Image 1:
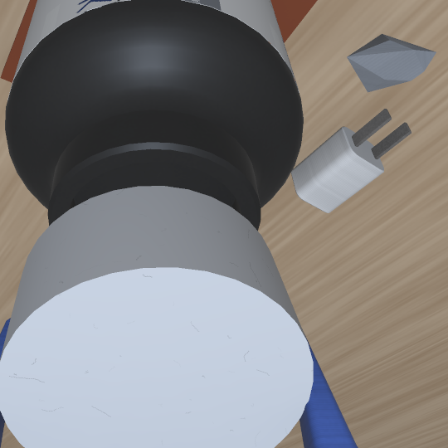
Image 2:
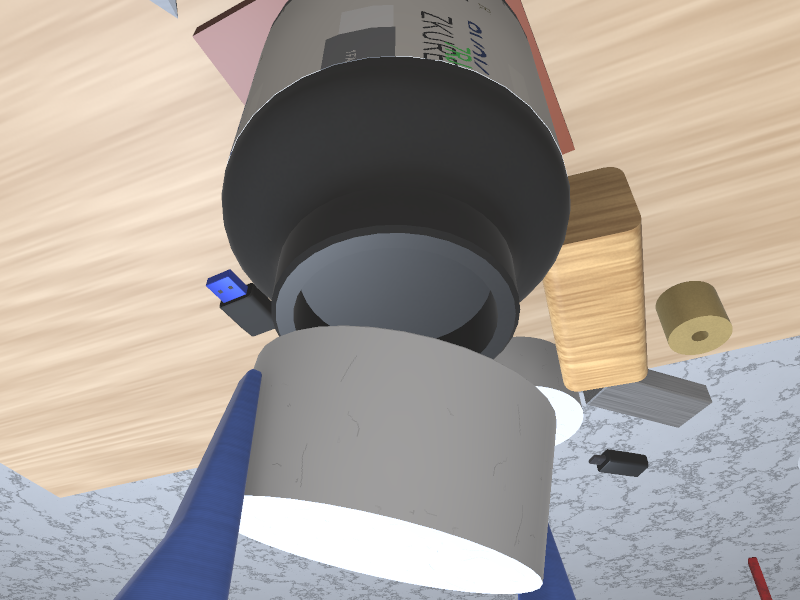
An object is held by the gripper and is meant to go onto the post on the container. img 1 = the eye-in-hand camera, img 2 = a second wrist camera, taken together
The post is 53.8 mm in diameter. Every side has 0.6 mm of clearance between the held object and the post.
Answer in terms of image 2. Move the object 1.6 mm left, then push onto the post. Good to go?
Not yet. Tilt the object's back end 12 deg right and 12 deg closer to the camera, pivoting on its leading end. Then make that move, and push it straight on.
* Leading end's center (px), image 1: (149, 297)
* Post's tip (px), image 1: (154, 227)
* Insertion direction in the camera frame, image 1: [0.00, -0.73, 0.68]
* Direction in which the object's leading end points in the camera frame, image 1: [-0.05, -0.50, 0.86]
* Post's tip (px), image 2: (395, 323)
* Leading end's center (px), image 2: (403, 401)
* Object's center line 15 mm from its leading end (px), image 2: (386, 476)
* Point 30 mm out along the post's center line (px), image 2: (394, 445)
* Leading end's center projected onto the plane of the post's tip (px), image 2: (402, 322)
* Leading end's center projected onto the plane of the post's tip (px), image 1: (150, 230)
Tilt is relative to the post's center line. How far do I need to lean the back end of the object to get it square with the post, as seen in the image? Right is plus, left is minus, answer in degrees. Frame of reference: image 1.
-3°
